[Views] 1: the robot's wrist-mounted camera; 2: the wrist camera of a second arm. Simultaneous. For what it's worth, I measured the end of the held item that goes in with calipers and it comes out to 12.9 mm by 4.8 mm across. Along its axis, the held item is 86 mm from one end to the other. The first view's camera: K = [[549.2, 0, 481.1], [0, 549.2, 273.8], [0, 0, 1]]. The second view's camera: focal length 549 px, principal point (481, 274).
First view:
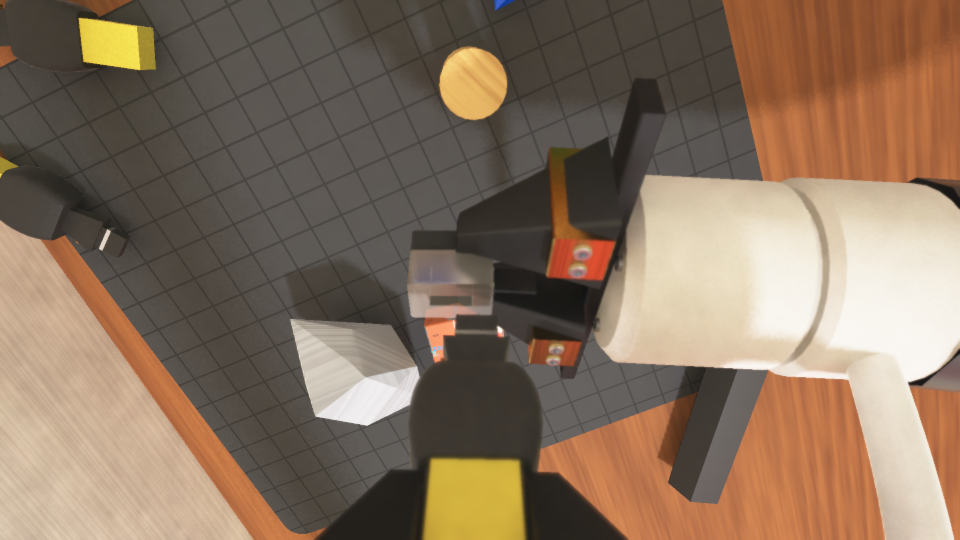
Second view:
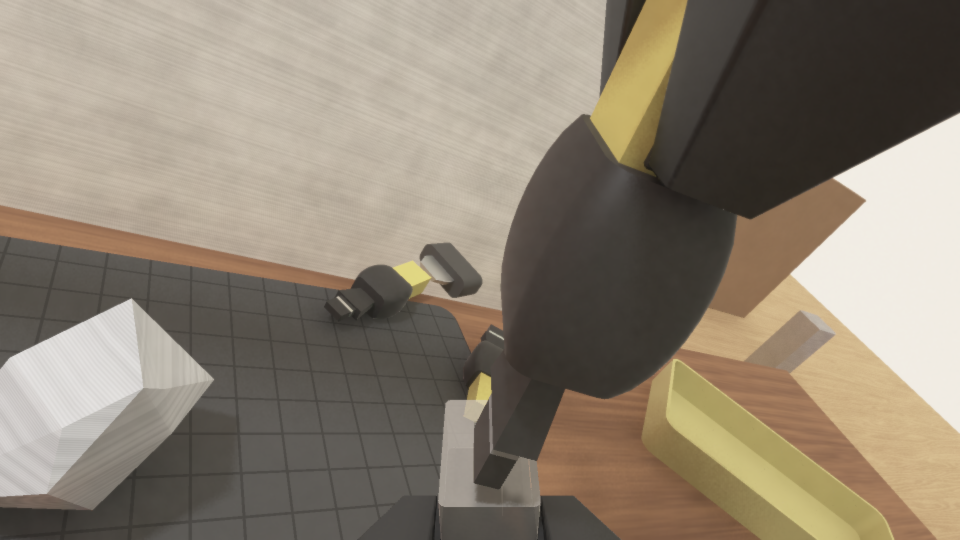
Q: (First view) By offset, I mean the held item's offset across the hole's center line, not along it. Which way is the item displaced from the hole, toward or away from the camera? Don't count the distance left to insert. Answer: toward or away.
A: away
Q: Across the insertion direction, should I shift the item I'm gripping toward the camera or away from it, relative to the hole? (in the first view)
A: I should shift it toward the camera.
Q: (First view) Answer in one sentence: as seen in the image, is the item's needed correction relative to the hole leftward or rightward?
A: Its needed correction is leftward.
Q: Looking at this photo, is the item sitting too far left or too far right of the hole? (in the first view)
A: It's sitting too far right.
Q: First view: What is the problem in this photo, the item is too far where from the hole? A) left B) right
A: B
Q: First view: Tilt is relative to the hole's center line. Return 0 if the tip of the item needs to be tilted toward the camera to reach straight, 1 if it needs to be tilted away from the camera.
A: 0
